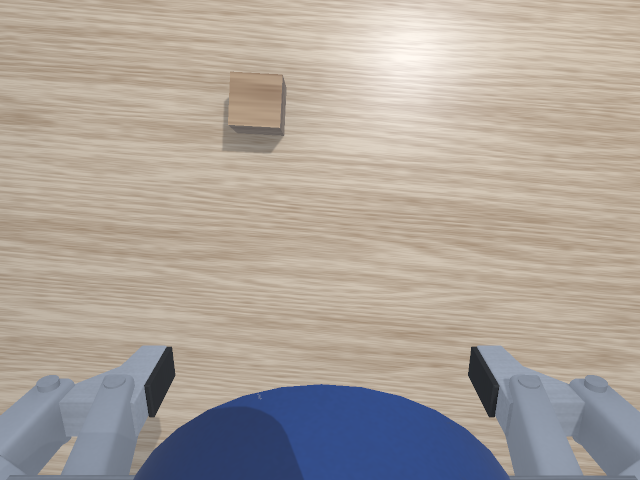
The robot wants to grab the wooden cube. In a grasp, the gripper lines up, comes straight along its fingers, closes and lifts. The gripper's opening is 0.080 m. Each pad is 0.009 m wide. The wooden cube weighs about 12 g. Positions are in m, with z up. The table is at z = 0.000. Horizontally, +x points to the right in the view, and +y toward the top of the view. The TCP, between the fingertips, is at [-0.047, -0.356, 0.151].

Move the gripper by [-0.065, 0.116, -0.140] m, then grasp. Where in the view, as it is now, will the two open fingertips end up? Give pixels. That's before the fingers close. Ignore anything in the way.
[132, 73] and [275, 73]

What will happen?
A finger hits the wooden cube on the way in.
